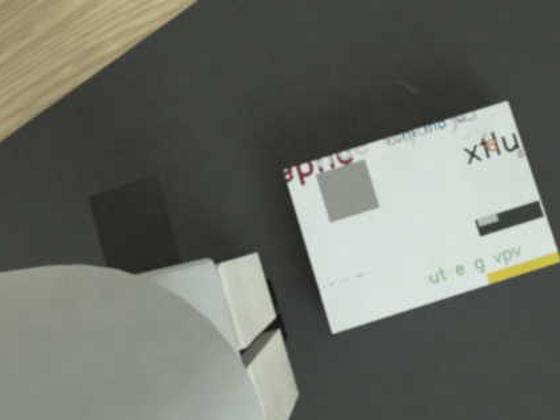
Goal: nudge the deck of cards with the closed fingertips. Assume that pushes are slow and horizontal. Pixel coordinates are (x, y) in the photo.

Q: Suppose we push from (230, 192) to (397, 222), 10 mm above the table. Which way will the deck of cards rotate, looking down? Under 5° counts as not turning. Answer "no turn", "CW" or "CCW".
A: no turn
